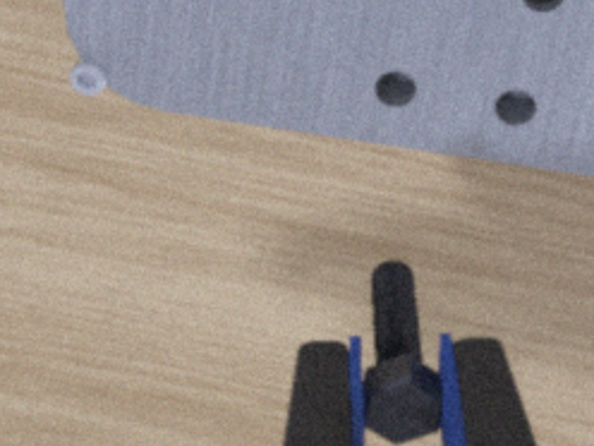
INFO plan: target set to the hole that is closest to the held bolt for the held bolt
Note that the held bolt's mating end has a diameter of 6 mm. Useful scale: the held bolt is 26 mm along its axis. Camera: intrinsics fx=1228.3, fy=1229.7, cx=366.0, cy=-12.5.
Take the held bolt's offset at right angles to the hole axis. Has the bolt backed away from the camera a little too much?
No

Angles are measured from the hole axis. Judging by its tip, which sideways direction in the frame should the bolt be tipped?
Right

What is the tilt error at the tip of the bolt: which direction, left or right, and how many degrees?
Left, 4°
